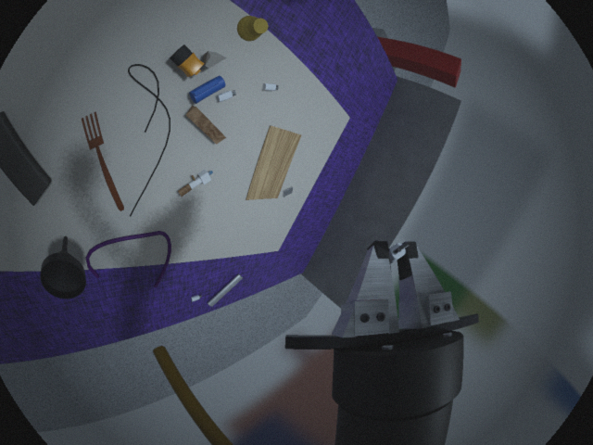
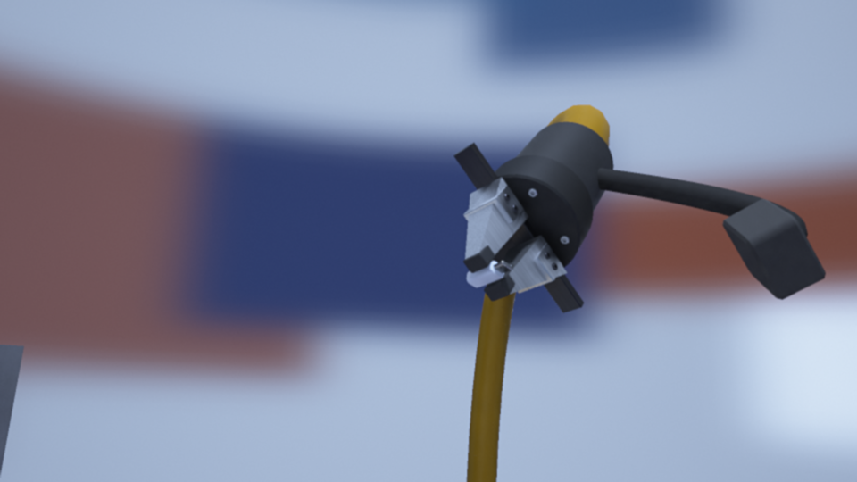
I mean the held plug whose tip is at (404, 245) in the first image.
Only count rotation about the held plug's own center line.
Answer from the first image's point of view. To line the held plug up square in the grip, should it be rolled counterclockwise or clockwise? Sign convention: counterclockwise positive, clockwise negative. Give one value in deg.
-28

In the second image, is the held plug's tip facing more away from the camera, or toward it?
Toward

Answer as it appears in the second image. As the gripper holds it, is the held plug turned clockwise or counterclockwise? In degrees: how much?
Counterclockwise, 28 deg

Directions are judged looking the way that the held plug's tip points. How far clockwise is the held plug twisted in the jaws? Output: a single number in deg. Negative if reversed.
28
